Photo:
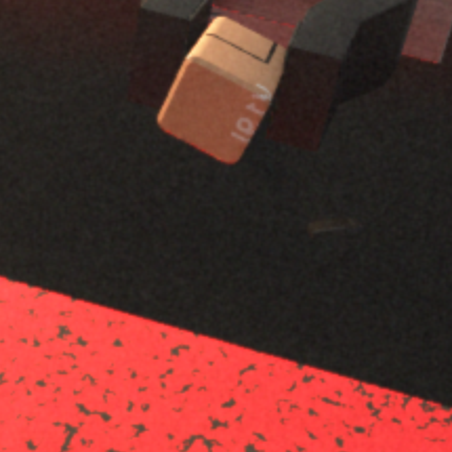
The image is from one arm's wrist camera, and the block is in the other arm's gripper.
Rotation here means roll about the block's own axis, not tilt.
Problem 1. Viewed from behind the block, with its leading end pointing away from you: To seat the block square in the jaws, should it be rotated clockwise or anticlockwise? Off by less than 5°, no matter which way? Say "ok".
Clockwise

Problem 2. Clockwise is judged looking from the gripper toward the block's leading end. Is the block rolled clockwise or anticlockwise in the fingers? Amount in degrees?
14° anticlockwise

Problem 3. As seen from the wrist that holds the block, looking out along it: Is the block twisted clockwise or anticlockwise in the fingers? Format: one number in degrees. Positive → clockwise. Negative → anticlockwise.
-14
